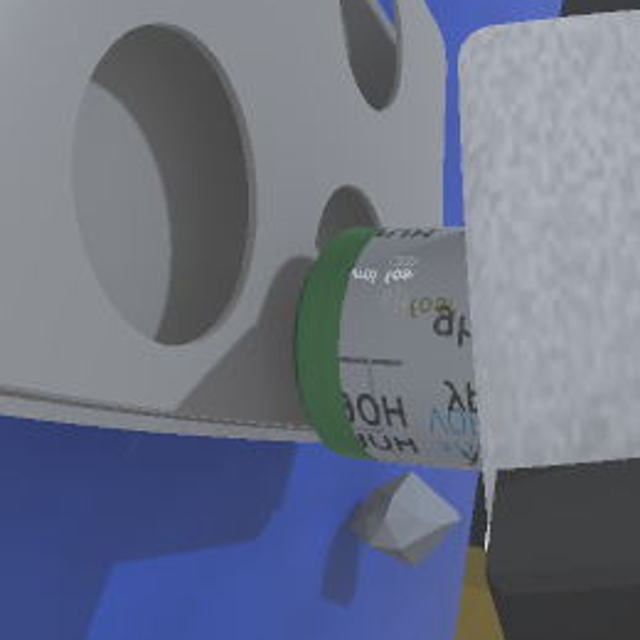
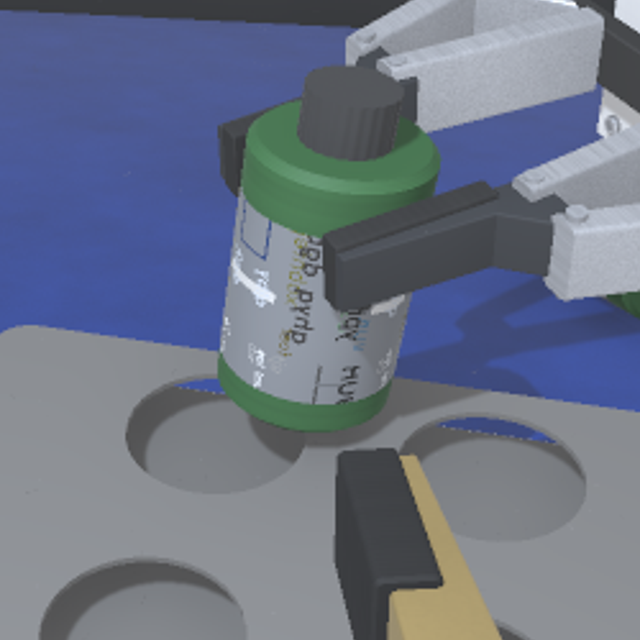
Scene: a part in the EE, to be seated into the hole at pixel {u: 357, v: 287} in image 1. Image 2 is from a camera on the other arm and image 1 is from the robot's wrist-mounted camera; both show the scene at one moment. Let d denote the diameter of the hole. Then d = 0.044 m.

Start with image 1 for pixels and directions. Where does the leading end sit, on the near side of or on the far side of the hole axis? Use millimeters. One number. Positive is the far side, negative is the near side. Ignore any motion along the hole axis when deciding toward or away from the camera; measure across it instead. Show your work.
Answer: Image 1: leading end at (349, 342), hole at (357, 287)
Image 2: leading end at (301, 384), hole at (215, 431)
Let g be the gap along the axis, d the offset away from image 1's camera, and s the offset downward in image 1
s ≈ 10.9 mm
In image 1 it looks -2.3 mm out along the axis: 0.92 g + 0.38 d - 0.01 s = -2.3
In image 2 it looks 21.1 mm across the axis (right is positive): -1.0 d + 0.04 s = 21.1
Solving: g = 6.2 mm, d = -20.7 mm
Answer: -20.7
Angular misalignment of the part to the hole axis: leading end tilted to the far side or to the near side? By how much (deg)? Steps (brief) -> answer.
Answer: If it were straight, the part would be seen about 67° from end-on
It's seen about 61° from end-on
Its tail end leans 67 - 61 = 6° to the near side, so its leading end points to the far side
Answer: Far side, 6 degrees
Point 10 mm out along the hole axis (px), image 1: (401, 284)
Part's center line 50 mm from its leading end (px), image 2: (333, 203)
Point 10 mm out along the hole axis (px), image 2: (215, 399)
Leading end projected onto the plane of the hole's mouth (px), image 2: (301, 403)
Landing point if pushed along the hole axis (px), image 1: (319, 343)
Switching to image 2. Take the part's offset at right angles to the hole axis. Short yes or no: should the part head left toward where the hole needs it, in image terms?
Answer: Yes
